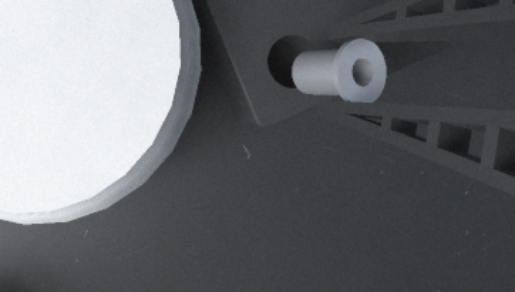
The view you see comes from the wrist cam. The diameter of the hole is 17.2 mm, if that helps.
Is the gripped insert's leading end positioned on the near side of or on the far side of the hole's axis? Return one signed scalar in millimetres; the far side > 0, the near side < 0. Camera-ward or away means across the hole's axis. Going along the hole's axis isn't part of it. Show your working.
Leading end at (309, 72), hole at (293, 61)
Gap along the axis ≈ 9.0 mm
Pushed straight in, it lands at (300, 73)
Its miss has a component of 5.3 px to the far side
Scale that way ≈ 2.97 px/mm
Offset = 5.3 / 2.97 = 1.8 mm
So: +1.8
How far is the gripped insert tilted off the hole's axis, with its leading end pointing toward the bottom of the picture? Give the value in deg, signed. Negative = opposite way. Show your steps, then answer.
Leading end at (309, 72)
20 mm back along its center line: (354, 72)
If it were straight, that would be at (336, 70)
The difference has a component of 3.3 px toward the bottom of the picture
At about 3.73 px/mm, that's 3.3 / 3.73 = 0.9 mm
Its back end leans asin(0.9 / 20) = 3° that way, so its leading end points toward the top of the picture
So: -3
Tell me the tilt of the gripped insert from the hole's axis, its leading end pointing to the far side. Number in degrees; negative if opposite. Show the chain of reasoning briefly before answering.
Leading end at (309, 72)
20 mm back along its center line: (354, 72)
If it were straight, that would be at (336, 70)
The difference has a component of 19.5 px to the far side
At about 3.38 px/mm, that's 19.5 / 3.38 = 5.8 mm
Its back end leans asin(5.8 / 20) = 17° that way, so its leading end points to the near side
So: -17
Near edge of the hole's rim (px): (267, 64)
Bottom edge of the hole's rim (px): (296, 88)
